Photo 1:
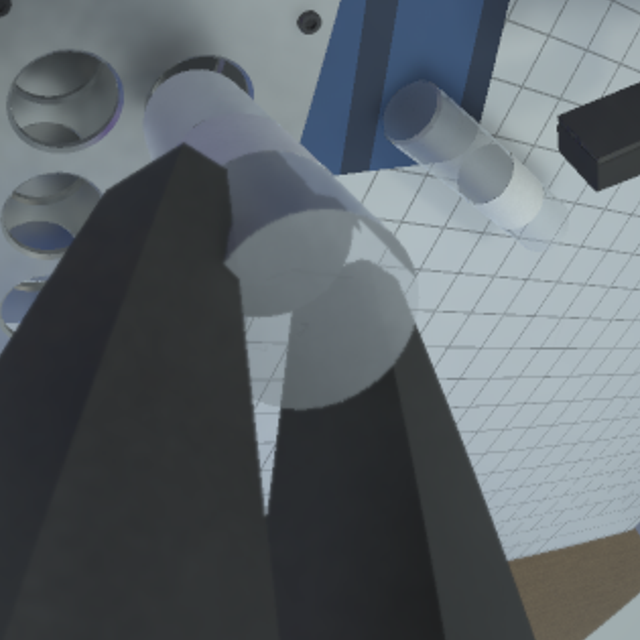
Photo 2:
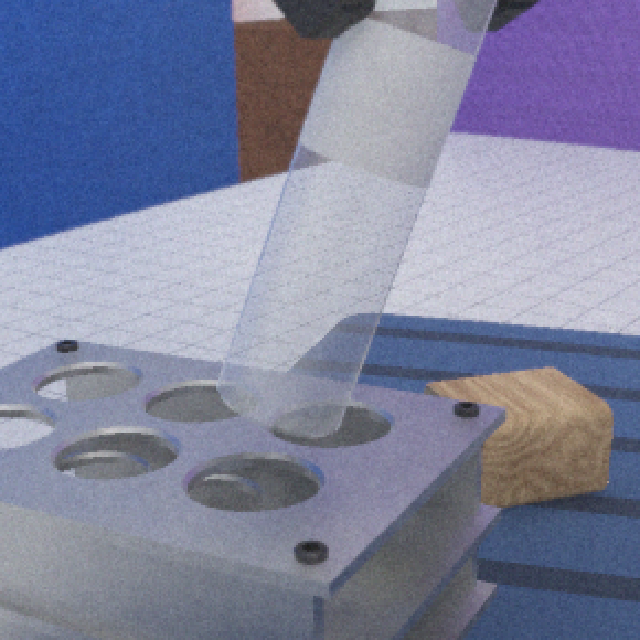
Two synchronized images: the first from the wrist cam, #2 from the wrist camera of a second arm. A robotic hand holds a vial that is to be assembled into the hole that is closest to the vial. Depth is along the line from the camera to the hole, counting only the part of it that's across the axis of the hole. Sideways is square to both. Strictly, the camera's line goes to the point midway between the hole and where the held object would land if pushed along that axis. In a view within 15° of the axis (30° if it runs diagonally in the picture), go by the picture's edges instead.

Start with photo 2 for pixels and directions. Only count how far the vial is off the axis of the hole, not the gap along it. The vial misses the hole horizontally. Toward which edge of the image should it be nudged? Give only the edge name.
left

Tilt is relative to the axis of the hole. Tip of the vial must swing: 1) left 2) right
2

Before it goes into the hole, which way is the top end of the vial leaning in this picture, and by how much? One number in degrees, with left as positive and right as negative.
-20°

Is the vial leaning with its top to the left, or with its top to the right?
Top to the right

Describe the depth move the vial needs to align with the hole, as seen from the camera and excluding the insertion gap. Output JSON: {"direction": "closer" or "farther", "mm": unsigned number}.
{"direction": "closer", "mm": 2.3}

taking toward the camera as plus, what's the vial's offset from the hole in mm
-2.3 mm
